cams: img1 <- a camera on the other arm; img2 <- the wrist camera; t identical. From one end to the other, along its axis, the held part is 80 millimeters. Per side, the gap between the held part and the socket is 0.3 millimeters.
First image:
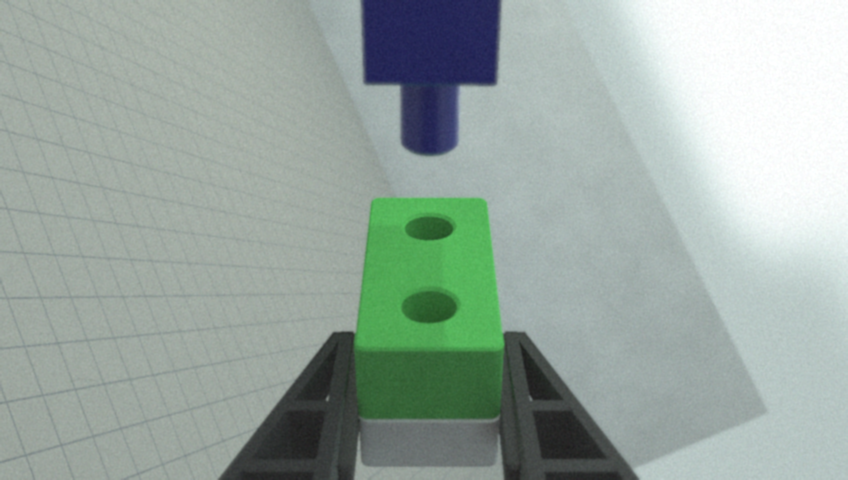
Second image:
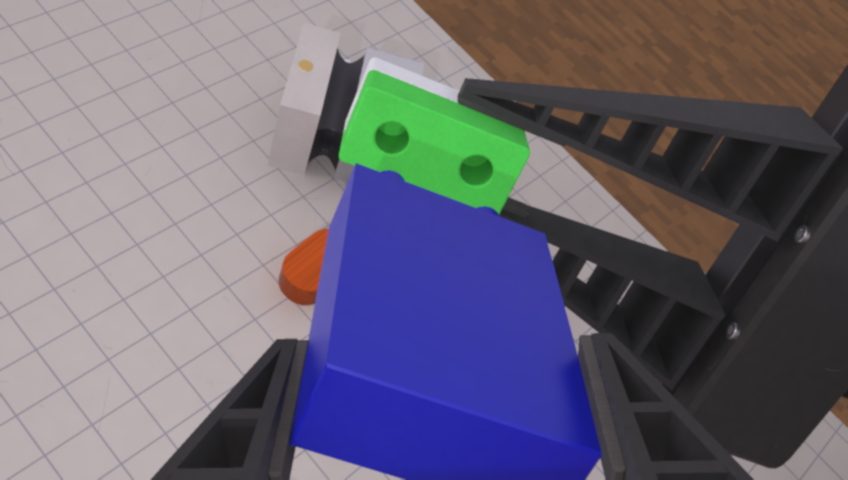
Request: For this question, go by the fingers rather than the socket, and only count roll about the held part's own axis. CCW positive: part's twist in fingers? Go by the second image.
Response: -24.2°
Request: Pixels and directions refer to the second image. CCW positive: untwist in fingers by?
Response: +24.2°
